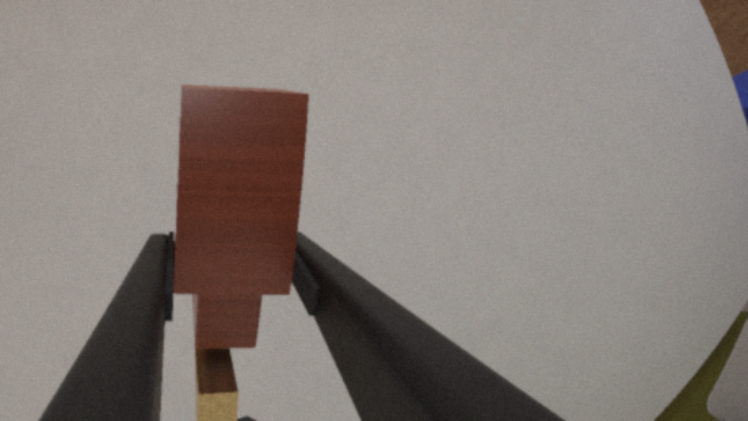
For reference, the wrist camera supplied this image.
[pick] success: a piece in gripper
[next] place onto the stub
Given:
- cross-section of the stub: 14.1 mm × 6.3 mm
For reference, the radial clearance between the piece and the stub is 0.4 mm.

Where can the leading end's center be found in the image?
(221, 322)
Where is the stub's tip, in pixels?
(214, 367)
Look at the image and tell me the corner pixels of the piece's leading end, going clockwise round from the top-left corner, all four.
(191, 300), (243, 300), (256, 349), (194, 349)
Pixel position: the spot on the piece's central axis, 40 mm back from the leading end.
(236, 111)
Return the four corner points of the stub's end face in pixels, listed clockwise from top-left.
(194, 345), (228, 343), (238, 391), (198, 394)
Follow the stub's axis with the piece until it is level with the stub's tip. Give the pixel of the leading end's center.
(221, 332)
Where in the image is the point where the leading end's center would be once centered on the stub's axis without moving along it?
(214, 356)
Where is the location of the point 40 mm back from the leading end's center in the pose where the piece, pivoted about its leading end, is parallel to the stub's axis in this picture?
(220, 112)
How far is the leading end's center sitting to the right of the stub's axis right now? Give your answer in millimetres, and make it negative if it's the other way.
1.1
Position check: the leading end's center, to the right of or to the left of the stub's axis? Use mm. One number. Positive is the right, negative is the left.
1.1
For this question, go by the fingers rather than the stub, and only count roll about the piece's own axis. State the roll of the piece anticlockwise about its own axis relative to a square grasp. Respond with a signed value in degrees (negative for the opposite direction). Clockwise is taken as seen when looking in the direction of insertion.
0.0
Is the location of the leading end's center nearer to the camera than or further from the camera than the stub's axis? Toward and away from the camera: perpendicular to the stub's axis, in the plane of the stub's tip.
Further
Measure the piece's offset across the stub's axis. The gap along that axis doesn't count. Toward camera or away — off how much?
10.9 mm away from the camera.
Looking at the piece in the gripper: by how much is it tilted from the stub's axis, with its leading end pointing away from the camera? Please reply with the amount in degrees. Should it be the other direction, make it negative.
-2.6
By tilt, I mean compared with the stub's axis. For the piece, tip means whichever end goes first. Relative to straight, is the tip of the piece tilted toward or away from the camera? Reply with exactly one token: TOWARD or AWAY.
TOWARD
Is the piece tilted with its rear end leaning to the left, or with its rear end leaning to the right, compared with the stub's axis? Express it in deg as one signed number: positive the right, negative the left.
3.9
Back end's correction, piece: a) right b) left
b
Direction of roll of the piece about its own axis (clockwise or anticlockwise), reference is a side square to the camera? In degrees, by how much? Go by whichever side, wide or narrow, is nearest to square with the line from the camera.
Anticlockwise, 7.3°
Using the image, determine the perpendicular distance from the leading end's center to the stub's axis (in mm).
10.9 mm
